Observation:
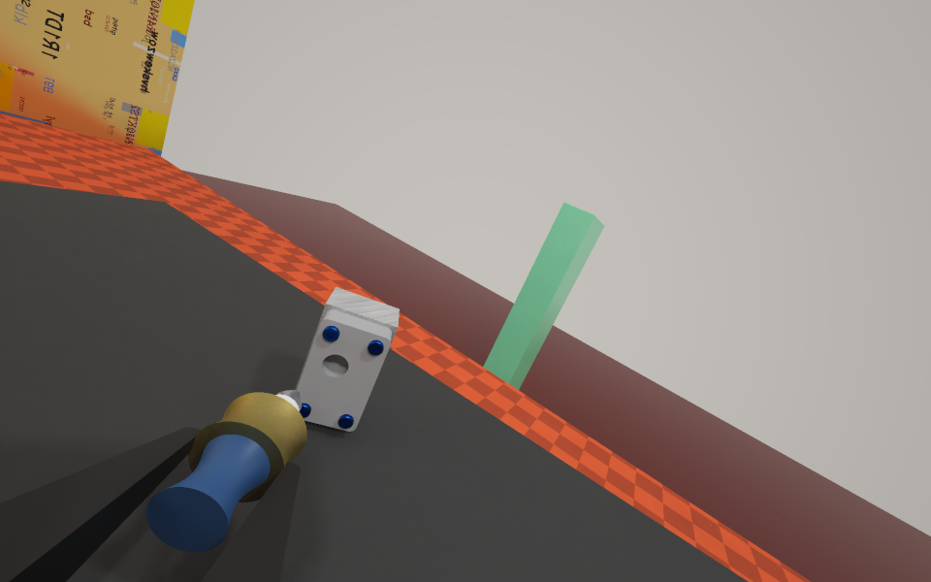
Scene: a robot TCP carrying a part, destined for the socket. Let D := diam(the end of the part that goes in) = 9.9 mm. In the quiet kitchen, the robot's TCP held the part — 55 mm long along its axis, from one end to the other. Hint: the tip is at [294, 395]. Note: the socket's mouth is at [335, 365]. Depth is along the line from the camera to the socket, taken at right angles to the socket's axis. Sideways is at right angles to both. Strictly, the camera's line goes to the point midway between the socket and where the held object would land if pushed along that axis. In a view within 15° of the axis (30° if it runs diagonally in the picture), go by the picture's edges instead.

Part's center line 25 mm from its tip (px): [258, 437]
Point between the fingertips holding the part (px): [244, 451]
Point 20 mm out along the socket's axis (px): [325, 392]
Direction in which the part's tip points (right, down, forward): [0.00, -0.26, 0.97]
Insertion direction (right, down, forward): [-0.15, -0.32, 0.94]
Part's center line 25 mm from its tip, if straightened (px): [271, 441]
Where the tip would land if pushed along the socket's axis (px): [310, 364]

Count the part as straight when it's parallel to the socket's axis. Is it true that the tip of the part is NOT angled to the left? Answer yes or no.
yes

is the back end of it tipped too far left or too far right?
left
